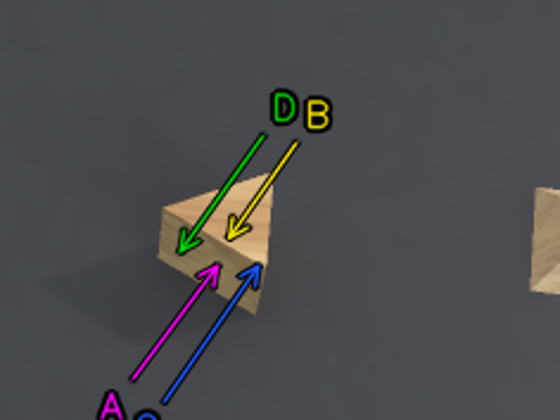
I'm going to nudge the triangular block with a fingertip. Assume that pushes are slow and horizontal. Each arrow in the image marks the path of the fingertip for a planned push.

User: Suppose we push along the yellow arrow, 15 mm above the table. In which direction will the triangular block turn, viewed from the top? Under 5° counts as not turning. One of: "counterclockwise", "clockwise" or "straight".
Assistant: clockwise
